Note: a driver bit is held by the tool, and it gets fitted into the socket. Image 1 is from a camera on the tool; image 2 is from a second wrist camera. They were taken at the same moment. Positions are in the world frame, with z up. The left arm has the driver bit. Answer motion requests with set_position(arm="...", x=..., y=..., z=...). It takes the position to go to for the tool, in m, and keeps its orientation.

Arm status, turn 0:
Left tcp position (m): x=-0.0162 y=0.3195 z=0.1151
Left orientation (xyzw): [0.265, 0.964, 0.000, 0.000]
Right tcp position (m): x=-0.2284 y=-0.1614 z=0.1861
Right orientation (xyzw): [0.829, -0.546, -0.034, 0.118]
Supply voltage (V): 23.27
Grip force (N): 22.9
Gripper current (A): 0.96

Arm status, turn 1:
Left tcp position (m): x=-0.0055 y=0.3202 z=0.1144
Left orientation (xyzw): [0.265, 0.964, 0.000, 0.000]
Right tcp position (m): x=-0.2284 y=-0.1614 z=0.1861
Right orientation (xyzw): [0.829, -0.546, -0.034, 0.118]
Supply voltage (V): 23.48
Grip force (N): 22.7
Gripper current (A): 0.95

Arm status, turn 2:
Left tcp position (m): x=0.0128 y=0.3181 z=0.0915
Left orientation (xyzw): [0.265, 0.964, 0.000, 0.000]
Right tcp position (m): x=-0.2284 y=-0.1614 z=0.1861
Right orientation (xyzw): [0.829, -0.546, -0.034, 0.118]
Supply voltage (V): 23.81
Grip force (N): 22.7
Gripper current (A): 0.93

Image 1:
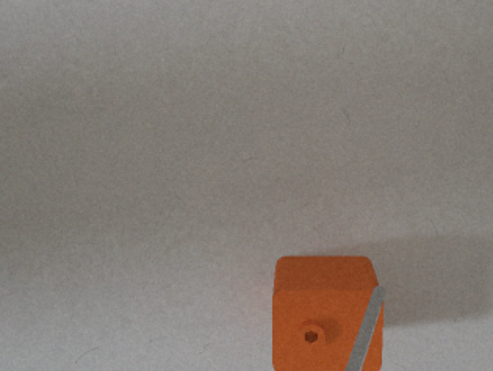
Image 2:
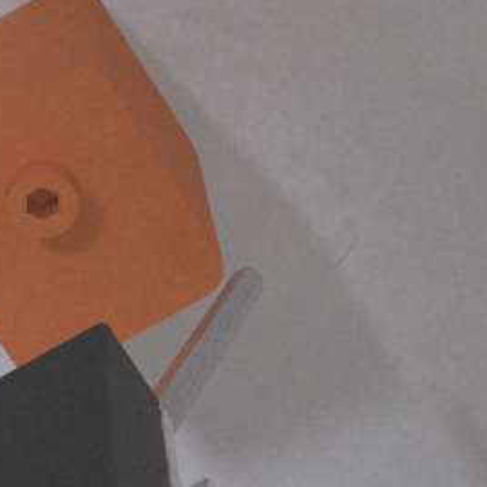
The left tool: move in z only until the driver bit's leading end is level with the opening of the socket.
set_position(arm="left", x=0.0128, y=0.3181, z=0.0894)
